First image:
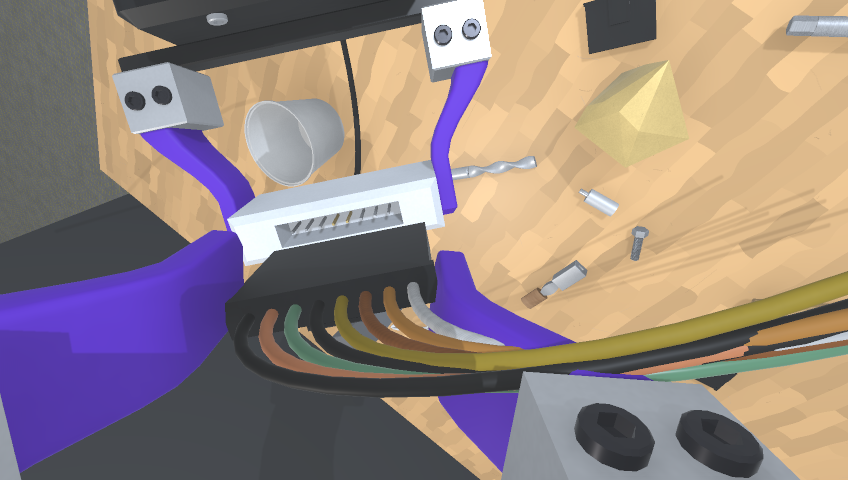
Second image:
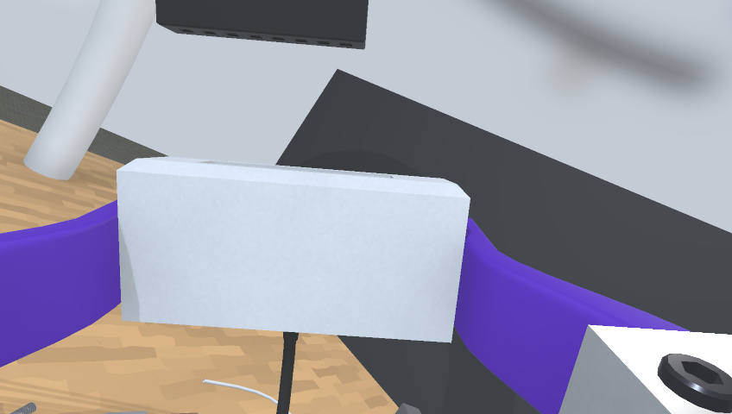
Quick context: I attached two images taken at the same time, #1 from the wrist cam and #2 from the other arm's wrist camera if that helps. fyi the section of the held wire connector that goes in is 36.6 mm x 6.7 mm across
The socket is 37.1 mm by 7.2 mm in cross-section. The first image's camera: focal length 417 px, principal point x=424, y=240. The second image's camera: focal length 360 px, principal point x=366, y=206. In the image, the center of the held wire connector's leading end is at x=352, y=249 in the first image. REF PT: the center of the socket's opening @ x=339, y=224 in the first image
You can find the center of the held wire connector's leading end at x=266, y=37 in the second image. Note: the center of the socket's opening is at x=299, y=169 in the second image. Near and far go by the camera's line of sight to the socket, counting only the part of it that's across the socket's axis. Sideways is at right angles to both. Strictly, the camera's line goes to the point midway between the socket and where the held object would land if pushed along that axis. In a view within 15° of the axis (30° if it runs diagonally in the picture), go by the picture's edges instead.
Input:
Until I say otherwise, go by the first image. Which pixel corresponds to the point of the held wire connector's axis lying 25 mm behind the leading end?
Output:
x=334, y=294
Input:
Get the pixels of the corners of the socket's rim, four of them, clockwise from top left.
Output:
x=274, y=225, x=398, y=200, x=403, y=223, x=282, y=248
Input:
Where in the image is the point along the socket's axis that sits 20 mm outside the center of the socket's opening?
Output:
x=327, y=250
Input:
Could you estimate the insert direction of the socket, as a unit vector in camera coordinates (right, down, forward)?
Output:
[-0.04, -0.36, 0.93]
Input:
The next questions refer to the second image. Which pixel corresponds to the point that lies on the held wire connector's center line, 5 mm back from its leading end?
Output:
x=267, y=8
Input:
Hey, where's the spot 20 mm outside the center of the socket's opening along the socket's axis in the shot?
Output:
x=304, y=63
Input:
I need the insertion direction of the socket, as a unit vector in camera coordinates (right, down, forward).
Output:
[-0.08, 0.98, 0.17]
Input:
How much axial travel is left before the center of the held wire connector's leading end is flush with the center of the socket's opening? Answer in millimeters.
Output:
24 mm
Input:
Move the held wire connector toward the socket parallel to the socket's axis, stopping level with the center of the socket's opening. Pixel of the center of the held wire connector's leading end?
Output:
x=262, y=166
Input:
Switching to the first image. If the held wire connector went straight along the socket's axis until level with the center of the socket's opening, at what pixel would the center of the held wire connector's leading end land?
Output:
x=362, y=218
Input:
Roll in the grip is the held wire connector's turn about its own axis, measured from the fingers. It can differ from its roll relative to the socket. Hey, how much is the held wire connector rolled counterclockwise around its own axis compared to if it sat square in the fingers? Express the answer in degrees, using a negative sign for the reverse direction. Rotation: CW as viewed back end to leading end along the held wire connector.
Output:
+17
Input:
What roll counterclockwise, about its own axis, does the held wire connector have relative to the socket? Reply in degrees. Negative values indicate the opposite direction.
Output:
0
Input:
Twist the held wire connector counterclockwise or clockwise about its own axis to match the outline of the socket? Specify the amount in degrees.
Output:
0 deg
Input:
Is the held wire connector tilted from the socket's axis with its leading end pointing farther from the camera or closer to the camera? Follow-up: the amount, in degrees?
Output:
Farther, 3 deg
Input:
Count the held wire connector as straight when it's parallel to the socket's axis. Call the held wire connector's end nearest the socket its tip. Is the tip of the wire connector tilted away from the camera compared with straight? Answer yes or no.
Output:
yes
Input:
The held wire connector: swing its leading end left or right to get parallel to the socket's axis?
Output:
Left
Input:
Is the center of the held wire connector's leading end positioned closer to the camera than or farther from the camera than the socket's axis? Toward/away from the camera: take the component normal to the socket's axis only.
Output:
Closer
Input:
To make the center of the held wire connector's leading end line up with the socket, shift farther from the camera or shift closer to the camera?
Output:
Farther
